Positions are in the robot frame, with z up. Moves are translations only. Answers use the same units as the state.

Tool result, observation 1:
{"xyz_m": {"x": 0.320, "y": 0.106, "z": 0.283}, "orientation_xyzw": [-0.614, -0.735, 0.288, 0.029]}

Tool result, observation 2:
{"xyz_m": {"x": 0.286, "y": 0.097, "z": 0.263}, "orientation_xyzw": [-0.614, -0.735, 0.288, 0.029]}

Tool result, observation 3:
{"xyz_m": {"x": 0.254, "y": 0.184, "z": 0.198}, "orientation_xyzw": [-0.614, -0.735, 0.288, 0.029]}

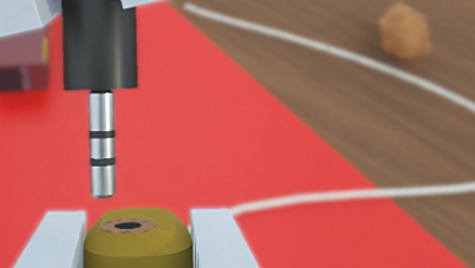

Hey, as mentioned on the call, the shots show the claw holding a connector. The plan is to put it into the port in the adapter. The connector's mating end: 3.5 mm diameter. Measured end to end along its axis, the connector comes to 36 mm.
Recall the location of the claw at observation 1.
{"x": 0.320, "y": 0.106, "z": 0.283}
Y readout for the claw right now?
0.184 m
